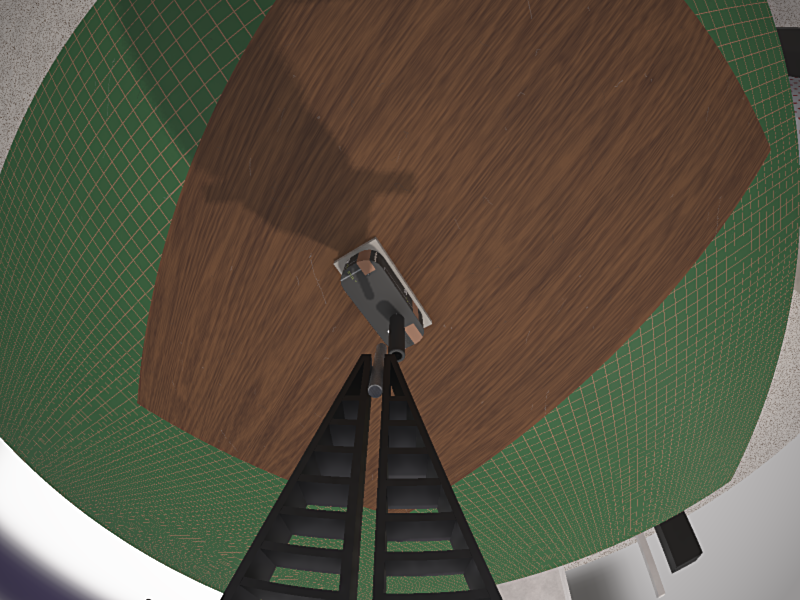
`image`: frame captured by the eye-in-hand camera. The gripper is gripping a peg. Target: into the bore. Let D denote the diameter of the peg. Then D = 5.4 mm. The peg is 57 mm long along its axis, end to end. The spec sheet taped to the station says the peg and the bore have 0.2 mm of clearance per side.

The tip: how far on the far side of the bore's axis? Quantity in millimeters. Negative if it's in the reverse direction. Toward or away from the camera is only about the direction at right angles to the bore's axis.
-6
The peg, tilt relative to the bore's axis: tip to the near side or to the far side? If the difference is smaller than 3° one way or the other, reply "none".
Far side
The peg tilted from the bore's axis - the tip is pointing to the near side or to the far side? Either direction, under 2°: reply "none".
Far side
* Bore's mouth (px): (396, 356)
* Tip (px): (381, 347)
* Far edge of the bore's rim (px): (396, 360)
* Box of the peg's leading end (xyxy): [376, 342, 386, 352]
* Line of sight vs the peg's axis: 16.5°
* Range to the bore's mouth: 18.9 cm
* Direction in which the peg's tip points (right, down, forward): [-0.01, -0.15, 0.99]
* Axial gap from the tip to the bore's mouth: 1 mm
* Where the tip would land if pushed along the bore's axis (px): (381, 346)
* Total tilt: 21.3°
